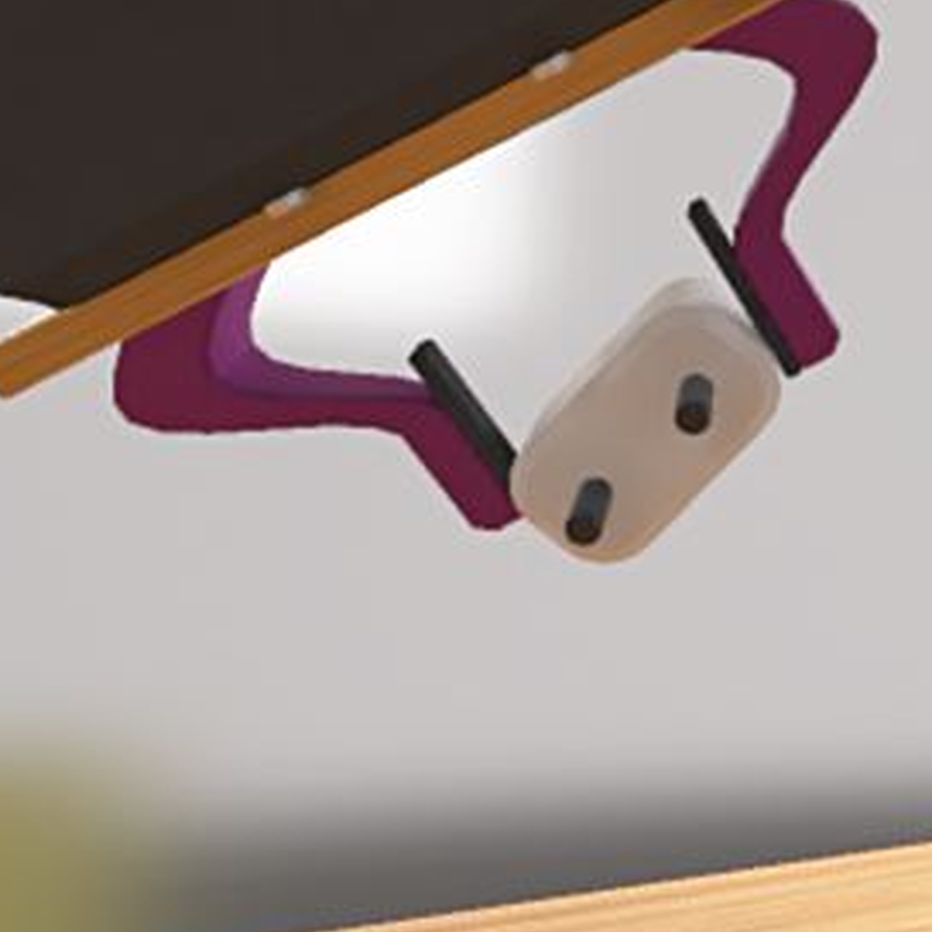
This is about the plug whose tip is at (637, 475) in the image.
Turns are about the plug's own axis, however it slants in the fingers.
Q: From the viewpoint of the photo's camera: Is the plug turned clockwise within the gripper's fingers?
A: No
